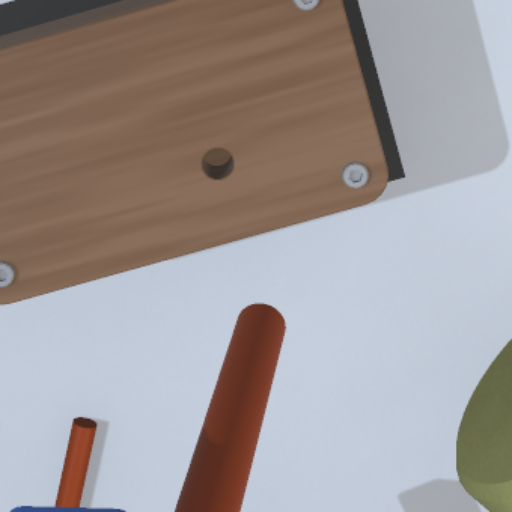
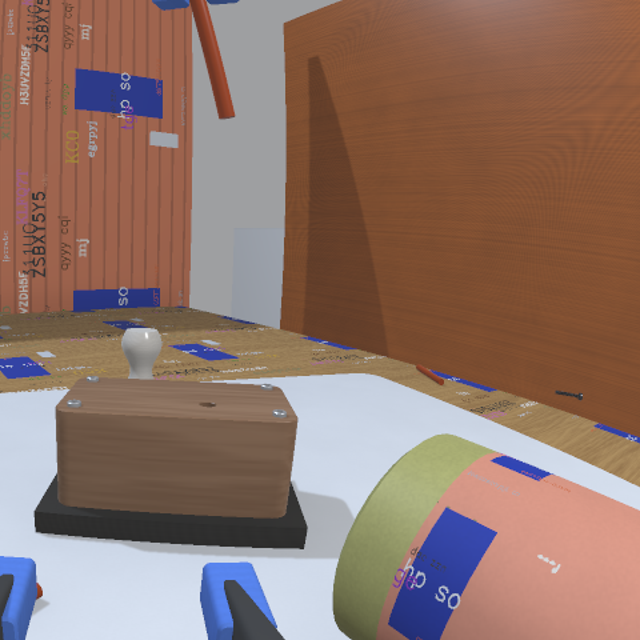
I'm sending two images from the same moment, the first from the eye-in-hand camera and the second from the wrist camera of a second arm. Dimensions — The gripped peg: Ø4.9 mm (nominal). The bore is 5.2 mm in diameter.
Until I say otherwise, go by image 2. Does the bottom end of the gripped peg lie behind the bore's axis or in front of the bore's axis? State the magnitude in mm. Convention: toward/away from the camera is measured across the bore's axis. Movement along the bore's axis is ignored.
behind, 1.3 mm
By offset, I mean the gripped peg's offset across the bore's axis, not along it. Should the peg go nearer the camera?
Yes
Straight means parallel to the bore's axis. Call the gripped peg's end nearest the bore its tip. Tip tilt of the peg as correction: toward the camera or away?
As correction, the tip should be tilted 6° toward the camera.
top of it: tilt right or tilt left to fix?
right
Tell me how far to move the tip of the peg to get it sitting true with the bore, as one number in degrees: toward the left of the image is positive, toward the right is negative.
12°
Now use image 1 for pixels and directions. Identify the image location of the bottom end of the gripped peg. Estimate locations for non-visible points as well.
(261, 325)
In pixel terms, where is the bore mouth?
(217, 164)
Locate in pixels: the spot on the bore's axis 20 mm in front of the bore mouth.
(220, 192)
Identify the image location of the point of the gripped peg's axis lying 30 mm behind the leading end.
(208, 506)
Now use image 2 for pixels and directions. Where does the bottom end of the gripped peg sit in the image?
(227, 117)
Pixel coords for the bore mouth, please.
(207, 404)
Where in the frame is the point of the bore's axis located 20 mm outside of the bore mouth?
(211, 339)
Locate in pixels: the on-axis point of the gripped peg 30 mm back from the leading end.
(204, 24)
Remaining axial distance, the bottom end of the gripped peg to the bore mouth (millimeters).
85.9 mm
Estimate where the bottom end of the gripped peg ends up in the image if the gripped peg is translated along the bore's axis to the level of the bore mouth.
(218, 403)
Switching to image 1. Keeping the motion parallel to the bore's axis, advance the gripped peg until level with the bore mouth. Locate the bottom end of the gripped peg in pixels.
(235, 152)
